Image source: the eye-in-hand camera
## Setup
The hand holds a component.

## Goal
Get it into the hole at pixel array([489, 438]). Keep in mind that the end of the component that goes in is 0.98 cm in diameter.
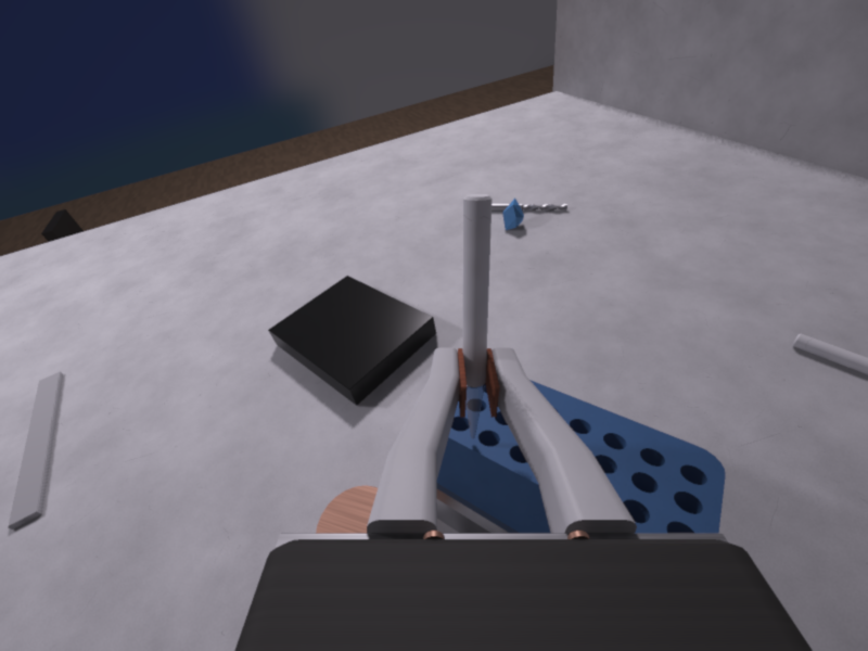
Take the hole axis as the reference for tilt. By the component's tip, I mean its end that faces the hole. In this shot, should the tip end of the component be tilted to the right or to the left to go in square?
It should be tilted to the left.
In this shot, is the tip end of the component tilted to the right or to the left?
It's tilted to the right.
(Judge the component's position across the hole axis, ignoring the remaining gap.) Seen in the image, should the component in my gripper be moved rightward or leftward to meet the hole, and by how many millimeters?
Rightward, 7.5 mm
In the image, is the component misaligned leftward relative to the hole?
Yes
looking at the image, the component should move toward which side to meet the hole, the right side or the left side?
the right side
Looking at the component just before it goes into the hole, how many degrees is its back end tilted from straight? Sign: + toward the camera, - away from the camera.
-6°
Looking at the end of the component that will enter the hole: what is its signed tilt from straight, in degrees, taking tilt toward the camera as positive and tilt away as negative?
6°
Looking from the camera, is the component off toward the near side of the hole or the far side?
Near side
